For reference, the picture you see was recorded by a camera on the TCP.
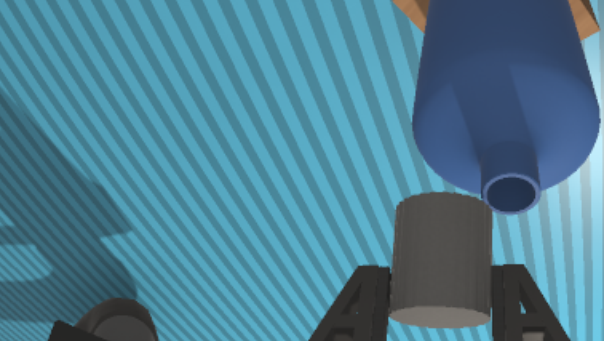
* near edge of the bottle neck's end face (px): (512, 172)
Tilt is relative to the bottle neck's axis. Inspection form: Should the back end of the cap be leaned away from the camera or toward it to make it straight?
The back end should be leaned 21° toward the camera.
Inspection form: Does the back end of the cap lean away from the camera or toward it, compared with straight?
The back end leans 21° away from the camera.
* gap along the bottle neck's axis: 3.7 mm
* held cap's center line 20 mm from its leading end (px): (440, 306)
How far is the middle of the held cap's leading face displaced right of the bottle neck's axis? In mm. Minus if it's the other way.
-13.9
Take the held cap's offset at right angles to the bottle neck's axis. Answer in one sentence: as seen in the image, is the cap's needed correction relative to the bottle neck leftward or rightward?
Its needed correction is rightward.
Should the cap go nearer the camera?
Yes
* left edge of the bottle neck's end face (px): (480, 195)
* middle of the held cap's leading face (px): (444, 212)
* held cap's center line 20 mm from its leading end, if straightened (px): (441, 290)
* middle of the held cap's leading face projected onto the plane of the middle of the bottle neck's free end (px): (444, 199)
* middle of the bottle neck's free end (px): (511, 195)
